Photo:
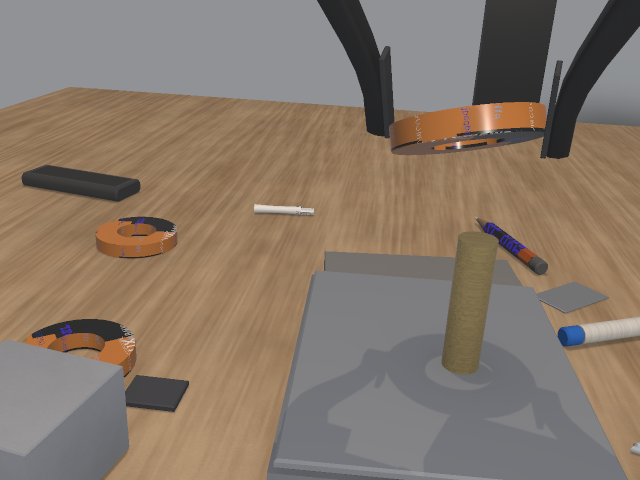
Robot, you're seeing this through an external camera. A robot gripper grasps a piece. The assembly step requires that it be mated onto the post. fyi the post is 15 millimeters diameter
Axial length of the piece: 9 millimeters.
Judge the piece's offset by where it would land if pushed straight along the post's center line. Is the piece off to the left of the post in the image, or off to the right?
It's off to the left.
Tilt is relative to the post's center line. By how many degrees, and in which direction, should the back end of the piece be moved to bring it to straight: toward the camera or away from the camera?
18°, toward the camera
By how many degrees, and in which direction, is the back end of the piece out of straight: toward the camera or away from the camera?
18°, away from the camera
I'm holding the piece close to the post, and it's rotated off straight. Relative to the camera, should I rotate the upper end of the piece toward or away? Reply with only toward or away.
toward
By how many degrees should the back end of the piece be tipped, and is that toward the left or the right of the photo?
13°, toward the right.
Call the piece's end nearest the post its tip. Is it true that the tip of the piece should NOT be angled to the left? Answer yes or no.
no
